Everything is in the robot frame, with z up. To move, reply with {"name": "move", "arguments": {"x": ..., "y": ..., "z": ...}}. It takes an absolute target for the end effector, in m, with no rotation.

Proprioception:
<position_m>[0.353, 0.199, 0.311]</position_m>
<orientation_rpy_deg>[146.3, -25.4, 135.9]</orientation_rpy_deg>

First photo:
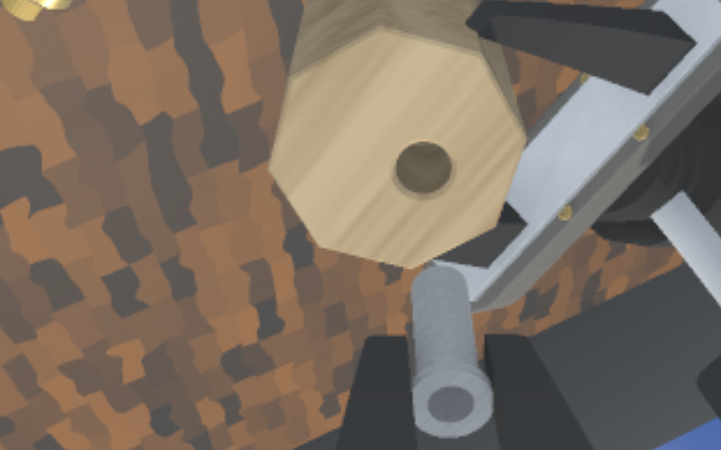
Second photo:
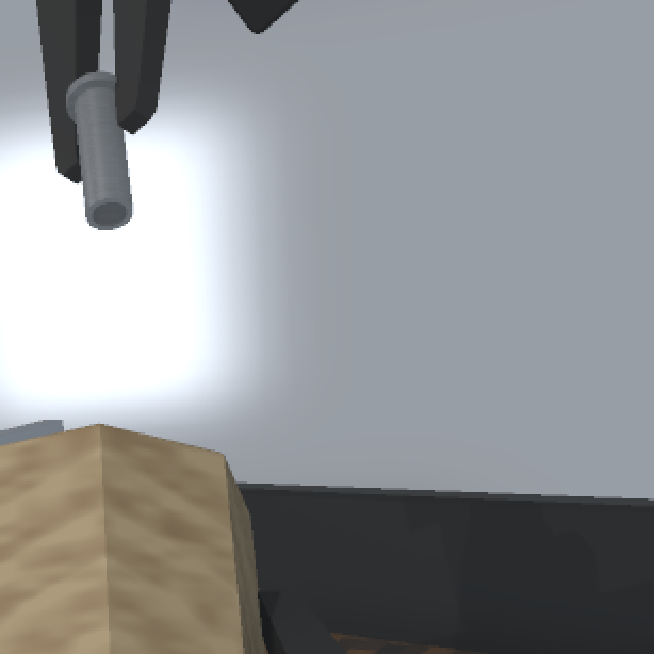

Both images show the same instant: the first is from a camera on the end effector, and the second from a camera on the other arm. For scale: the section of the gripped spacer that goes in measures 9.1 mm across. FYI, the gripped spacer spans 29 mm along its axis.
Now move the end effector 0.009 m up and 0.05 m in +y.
{"name": "move", "arguments": {"x": 0.353, "y": 0.249, "z": 0.320}}

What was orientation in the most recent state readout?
[146.3, -25.4, 135.9]
